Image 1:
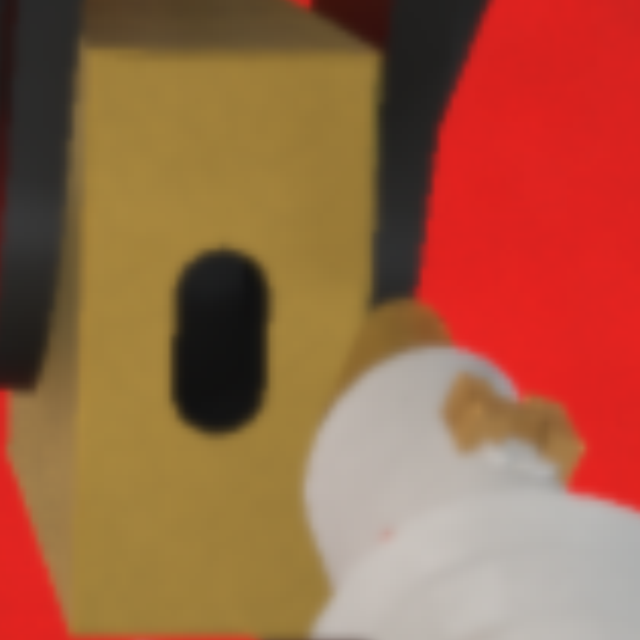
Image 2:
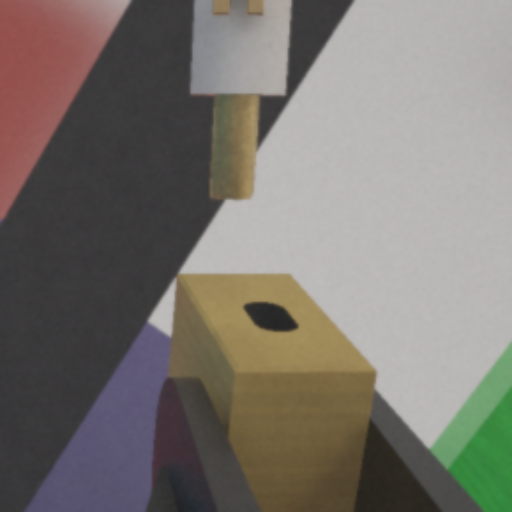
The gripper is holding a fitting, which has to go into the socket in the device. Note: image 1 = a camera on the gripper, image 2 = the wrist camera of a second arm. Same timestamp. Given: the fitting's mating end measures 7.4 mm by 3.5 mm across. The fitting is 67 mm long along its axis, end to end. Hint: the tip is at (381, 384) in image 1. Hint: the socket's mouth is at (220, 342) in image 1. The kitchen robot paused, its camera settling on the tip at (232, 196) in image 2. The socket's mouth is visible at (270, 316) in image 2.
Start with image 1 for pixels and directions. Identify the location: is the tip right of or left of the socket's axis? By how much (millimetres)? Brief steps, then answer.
Tip at (381, 384), socket at (220, 342)
Gap along the axis ≈ 11.2 mm
Pushed straight in, it lands at (336, 334)
Its miss has a component of 116.1 px right
Scale that way ≈ 24.09 px/mm
Offset = 116.1 / 24.09 = 4.8 mm
Answer: 4.8 mm right
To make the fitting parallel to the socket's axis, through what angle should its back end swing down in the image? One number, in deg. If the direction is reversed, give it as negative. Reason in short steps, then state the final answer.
Tip at (381, 384)
20 mm back along its center line: (471, 597)
If it were straight, that would be at (479, 494)
The difference has a component of 105.5 px down in the image
At about 29.06 px/mm, that's 105.5 / 29.06 = 3.6 mm
Its back end leans asin(3.6 / 20) = 10° that way, so its tip points up in the image
Answer: -10
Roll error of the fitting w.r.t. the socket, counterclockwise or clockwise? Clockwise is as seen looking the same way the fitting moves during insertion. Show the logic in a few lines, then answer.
Across its tip, its midline runs from (339, 370) to (423, 398)
Matched to the socket, that would run from (335, 383) to (427, 384)
So it's rolled about 18° clockwise
Answer: Clockwise
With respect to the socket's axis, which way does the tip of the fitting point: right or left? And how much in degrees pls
0°
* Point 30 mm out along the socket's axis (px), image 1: (330, 497)
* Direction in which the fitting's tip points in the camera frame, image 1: [-0.04, -0.41, 0.91]
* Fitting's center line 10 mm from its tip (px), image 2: (238, 77)
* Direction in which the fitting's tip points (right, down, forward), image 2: [-0.01, 0.97, 0.24]
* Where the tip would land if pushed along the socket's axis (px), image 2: (219, 318)
